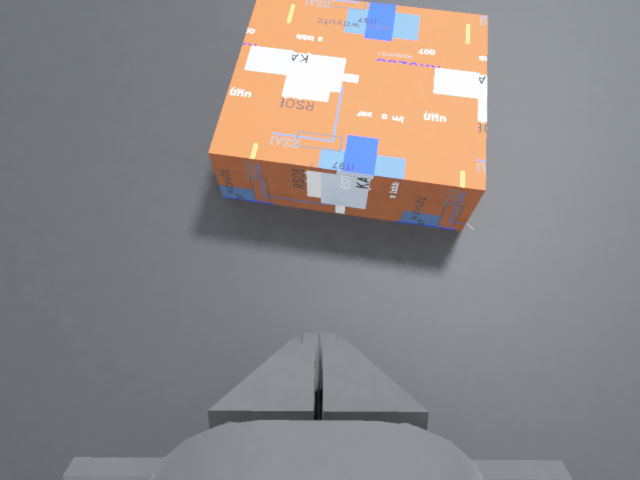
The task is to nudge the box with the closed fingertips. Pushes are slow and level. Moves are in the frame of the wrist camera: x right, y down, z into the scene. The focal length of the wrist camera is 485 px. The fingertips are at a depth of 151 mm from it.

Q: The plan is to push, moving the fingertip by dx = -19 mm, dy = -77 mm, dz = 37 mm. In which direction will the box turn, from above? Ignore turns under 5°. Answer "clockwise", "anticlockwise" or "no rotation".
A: clockwise
